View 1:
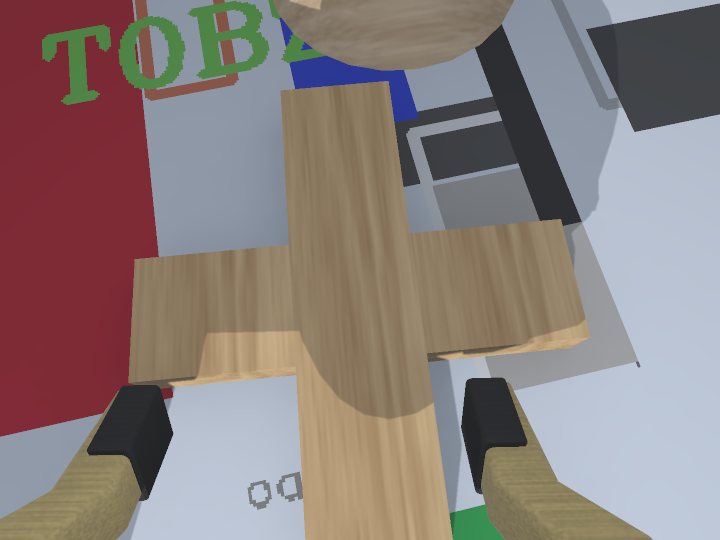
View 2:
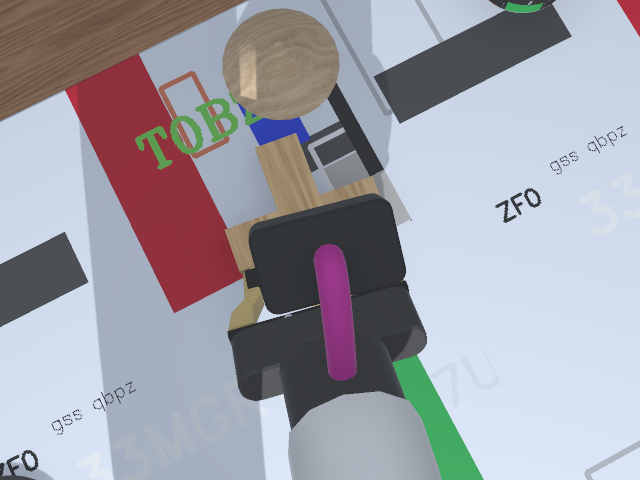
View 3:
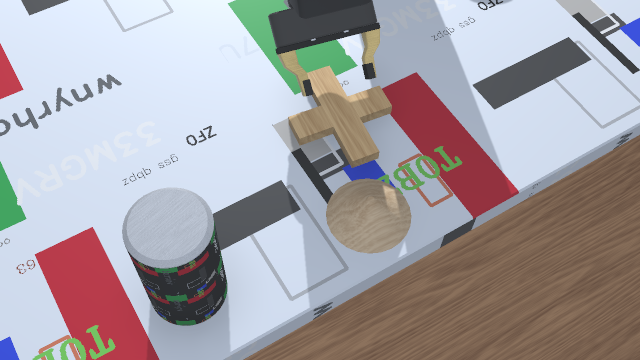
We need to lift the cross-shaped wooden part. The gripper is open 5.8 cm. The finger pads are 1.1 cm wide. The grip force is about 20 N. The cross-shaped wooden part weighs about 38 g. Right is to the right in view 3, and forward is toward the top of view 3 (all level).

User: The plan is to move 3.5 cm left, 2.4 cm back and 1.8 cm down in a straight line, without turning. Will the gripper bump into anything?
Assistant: Yes.
